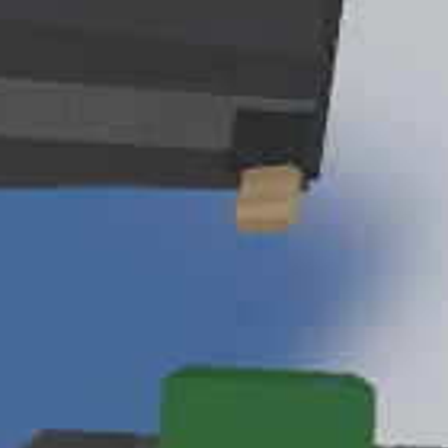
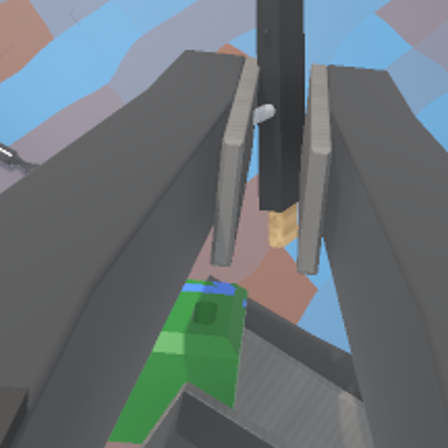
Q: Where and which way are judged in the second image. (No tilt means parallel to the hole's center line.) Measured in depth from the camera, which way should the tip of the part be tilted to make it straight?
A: Away from the camera
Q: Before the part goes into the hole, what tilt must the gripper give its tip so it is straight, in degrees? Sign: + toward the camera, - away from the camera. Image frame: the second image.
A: -5°
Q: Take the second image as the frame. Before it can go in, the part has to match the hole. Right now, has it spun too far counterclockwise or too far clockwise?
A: clockwise
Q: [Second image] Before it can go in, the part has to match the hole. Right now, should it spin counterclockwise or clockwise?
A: counterclockwise
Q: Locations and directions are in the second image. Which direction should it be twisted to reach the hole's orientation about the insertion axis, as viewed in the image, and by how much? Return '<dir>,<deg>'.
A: counterclockwise,25
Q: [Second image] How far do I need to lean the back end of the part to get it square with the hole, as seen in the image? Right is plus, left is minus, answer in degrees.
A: 7°
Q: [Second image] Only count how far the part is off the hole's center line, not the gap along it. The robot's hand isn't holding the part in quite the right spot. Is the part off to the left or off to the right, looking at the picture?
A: It's off to the right.
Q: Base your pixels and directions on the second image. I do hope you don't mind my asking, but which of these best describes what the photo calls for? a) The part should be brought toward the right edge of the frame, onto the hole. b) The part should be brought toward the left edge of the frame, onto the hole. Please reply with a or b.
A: b
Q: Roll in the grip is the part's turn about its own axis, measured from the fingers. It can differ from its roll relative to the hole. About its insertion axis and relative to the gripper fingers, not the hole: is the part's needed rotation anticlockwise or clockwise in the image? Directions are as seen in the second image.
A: anticlockwise
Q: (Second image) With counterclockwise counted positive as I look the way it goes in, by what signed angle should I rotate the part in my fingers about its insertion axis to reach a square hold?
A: 26°
